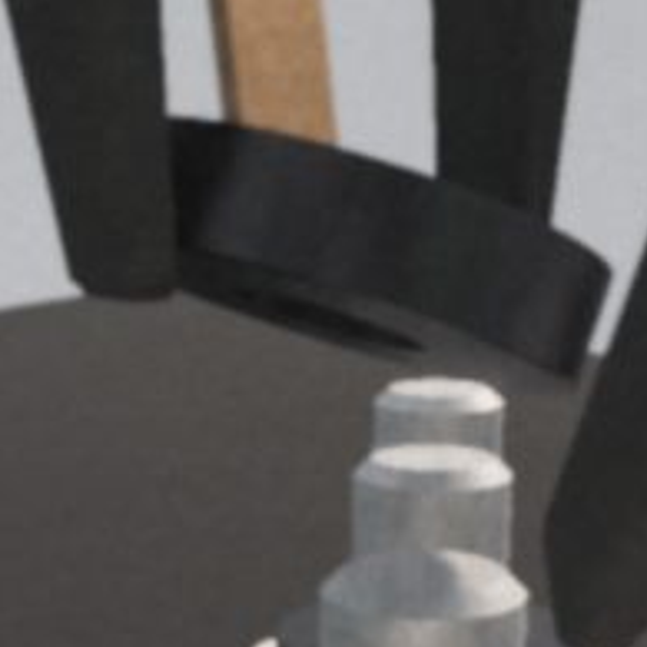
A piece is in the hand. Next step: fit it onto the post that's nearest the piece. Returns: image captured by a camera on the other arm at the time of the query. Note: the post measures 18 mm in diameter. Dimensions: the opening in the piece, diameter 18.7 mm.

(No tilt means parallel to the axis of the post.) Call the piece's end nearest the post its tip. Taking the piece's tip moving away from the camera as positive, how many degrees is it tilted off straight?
-14°
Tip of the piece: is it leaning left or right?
Left.
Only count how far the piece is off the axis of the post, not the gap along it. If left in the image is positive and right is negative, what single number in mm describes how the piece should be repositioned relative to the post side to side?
-9 mm
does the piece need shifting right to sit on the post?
yes
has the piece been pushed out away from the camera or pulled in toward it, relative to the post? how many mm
pushed out away from the camera, 11 mm
